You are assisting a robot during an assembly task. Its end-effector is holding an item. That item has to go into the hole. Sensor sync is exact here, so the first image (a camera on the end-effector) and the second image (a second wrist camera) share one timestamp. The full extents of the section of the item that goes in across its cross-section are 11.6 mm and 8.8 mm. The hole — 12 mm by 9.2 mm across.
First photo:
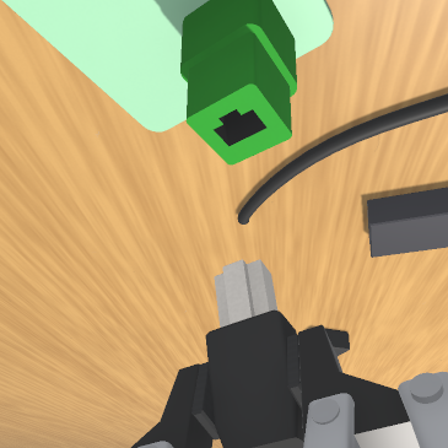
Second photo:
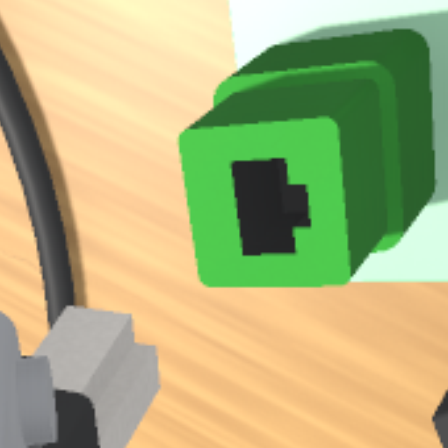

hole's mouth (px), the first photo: (240, 128)
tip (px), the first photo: (242, 274)
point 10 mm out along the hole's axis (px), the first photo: (240, 161)
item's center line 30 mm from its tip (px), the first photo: (261, 395)
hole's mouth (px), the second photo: (263, 208)
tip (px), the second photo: (106, 357)
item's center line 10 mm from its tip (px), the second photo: (65, 420)
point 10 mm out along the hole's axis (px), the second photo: (232, 238)
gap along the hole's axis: 41 mm
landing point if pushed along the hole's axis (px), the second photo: (257, 208)
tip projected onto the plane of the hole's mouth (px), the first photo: (242, 130)
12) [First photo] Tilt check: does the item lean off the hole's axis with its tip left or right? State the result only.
left
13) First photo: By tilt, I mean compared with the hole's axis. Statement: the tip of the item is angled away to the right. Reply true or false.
false
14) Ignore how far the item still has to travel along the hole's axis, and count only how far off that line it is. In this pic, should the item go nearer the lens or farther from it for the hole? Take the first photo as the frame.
Nearer
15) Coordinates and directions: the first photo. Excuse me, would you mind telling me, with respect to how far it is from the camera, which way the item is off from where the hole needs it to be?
Too far from the camera
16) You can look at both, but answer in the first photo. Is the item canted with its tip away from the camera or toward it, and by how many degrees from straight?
Tip away from the camera, 7°
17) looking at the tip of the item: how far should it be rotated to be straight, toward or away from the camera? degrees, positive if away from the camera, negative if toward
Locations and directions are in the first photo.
-7°
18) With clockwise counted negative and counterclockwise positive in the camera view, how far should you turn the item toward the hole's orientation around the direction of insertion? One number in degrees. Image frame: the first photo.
+9°
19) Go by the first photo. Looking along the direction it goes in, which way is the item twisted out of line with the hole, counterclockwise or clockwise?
It's twisted 9° clockwise out of line.
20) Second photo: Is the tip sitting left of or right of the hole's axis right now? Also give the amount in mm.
left, 1 mm
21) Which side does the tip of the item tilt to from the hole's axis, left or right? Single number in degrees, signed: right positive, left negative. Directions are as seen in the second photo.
-5
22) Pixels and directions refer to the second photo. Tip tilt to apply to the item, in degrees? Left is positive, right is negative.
-5°
